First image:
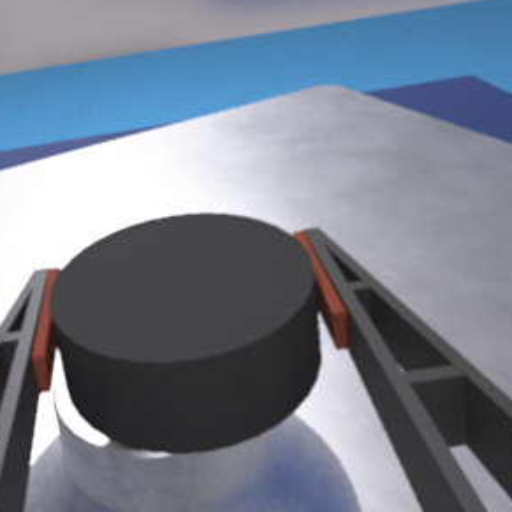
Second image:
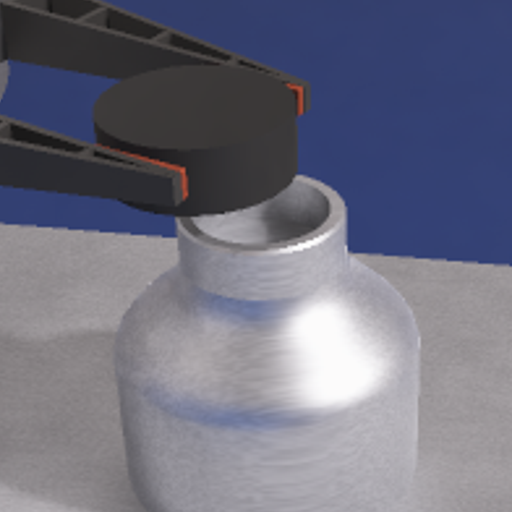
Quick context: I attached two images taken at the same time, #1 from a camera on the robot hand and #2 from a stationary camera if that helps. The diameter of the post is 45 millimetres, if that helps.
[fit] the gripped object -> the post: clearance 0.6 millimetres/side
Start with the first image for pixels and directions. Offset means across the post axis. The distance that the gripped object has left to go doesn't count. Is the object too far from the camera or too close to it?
Too close to the camera, by 12.5 mm.

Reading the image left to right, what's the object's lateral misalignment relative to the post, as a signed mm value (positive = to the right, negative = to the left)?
+8.5 mm
